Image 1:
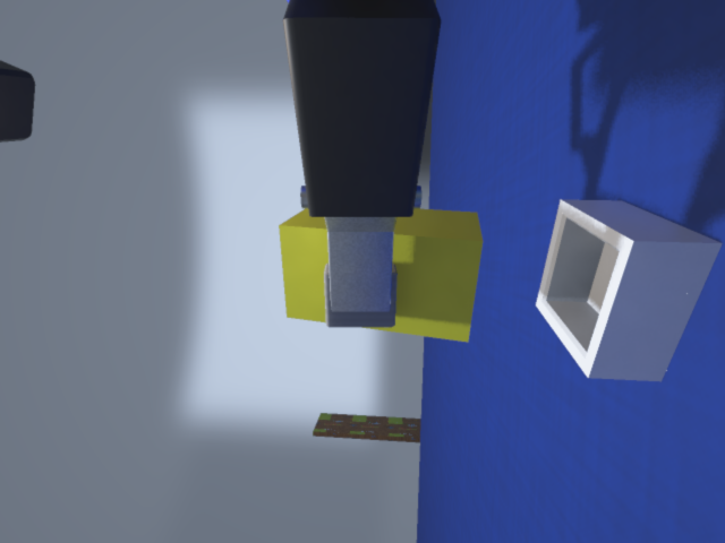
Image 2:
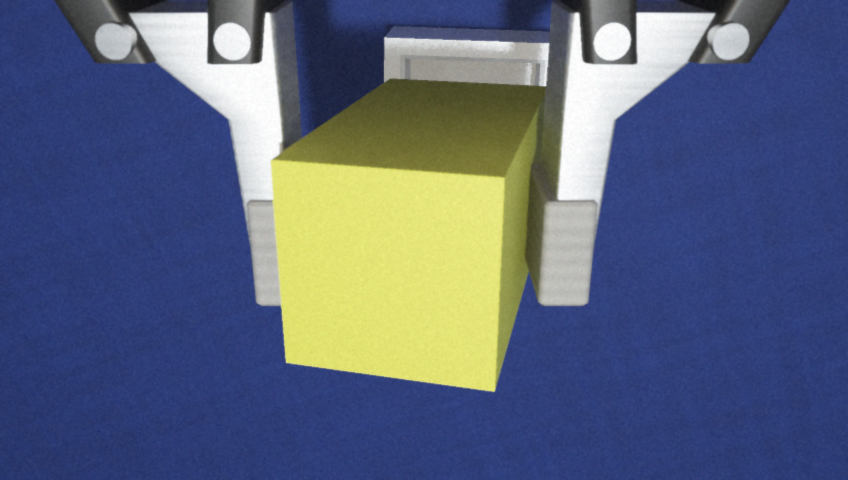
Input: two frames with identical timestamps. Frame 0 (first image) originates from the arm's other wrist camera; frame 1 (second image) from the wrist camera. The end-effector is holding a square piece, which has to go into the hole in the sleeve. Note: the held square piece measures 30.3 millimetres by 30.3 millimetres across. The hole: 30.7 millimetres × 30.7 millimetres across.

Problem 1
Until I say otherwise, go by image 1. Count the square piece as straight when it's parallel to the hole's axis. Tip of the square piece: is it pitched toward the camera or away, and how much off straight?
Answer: Toward, 9°

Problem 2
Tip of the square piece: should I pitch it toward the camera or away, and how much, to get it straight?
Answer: Away, 9°

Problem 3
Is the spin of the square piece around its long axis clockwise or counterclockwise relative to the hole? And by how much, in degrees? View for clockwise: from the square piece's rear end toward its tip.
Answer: counterclockwise, 1 deg

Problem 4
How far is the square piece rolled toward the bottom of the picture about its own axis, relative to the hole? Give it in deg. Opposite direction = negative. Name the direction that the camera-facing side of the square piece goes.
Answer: -1

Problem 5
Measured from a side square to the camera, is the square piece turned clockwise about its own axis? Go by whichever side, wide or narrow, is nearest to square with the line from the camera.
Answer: yes

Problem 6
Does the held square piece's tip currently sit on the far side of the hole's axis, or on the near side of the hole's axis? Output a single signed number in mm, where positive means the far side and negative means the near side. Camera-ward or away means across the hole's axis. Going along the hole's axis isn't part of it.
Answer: -1

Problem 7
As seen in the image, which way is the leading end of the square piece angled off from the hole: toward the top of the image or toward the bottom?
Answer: bottom

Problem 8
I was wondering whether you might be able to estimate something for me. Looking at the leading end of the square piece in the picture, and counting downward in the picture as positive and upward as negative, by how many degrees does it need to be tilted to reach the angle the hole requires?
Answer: -4°
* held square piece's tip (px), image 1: (473, 272)
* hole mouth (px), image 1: (573, 280)
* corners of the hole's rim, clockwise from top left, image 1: (563, 217), (616, 252), (584, 353), (543, 300)
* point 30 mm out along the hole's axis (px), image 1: (471, 277)
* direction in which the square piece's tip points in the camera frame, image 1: [0.97, 0.10, -0.21]
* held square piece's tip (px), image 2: (465, 159)
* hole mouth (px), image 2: (469, 128)
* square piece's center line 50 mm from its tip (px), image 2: (396, 261)
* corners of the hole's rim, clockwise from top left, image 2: (404, 59), (541, 64), (530, 193), (402, 187)
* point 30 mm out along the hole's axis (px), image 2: (465, 167)
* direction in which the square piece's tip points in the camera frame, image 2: [0.24, -0.38, 0.89]
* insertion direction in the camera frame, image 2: [0.08, -0.40, 0.91]
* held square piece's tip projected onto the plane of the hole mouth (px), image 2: (469, 121)
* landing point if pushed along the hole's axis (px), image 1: (574, 276)

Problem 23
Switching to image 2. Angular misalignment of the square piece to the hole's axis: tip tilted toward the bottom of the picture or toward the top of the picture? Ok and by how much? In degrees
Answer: 0 deg

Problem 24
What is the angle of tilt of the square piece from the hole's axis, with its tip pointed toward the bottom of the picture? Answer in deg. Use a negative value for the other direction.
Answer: 0
